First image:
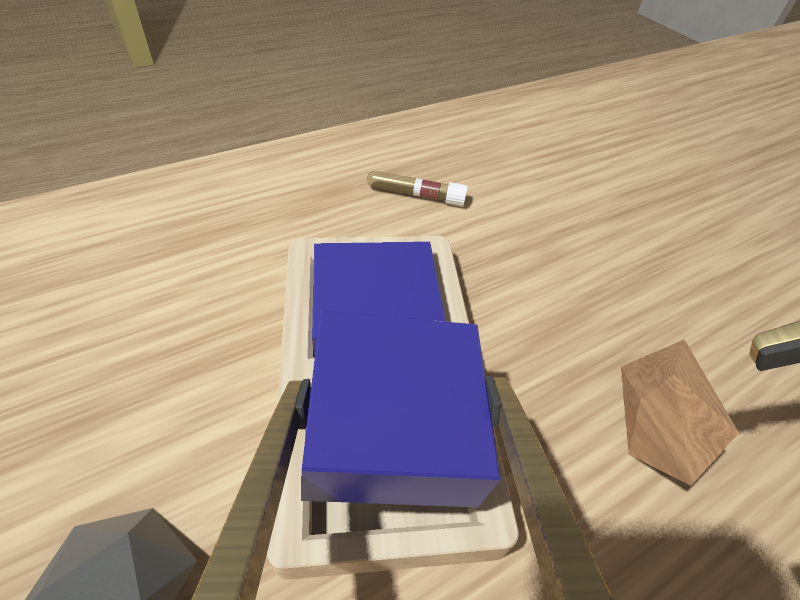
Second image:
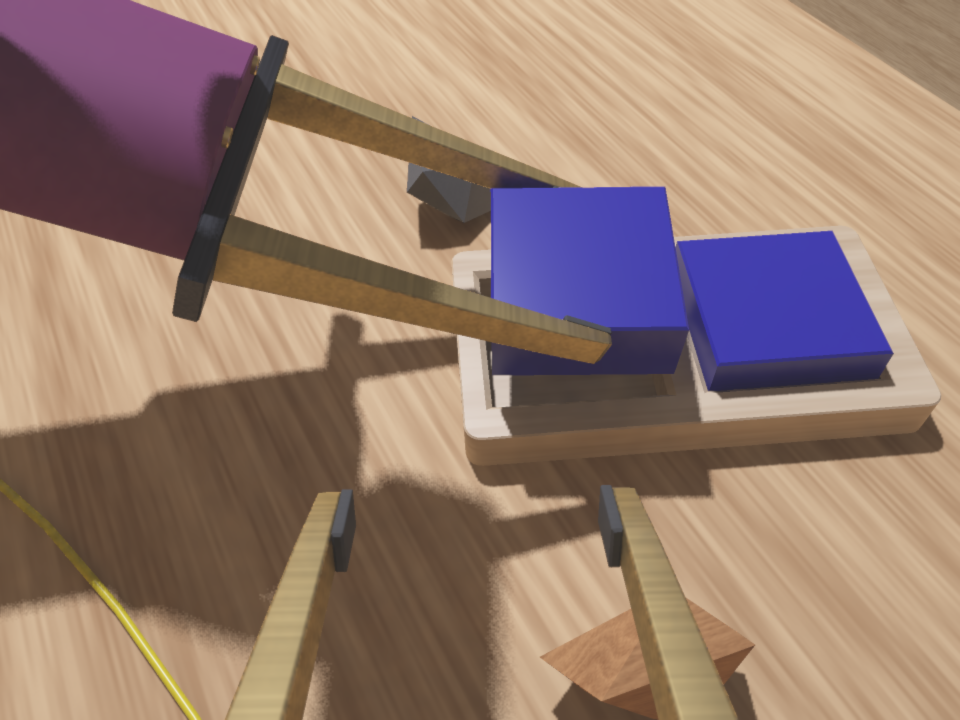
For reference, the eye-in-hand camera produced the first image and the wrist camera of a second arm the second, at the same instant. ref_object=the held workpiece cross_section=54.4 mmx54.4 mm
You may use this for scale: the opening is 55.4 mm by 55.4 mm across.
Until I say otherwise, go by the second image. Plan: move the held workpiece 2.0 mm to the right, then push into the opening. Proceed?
No. That move goes the wrong way. Swing the held workpiece's top 5° further from the camera, pivoting on its lower end. Turn it 5° anticlockwise, as seen from its top. Move the held workpiece 2.0 mm to the left. Then guide it straight in.

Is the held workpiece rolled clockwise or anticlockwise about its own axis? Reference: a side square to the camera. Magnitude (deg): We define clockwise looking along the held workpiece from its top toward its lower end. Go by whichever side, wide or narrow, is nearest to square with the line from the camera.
anticlockwise, 9°
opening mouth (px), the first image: x=388, y=444
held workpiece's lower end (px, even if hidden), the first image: x=390, y=422
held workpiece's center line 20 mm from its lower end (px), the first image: x=400, y=393
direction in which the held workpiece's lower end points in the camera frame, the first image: [-0.16, 0.64, 0.75]
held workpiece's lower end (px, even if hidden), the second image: x=577, y=303
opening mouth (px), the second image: x=568, y=329
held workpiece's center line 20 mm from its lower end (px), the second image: x=582, y=263
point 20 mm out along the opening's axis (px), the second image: x=572, y=288
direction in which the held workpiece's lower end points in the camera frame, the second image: [0.02, 0.54, 0.84]
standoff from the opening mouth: 13.1 mm
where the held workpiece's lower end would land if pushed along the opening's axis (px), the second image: x=574, y=329
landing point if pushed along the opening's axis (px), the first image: x=388, y=439
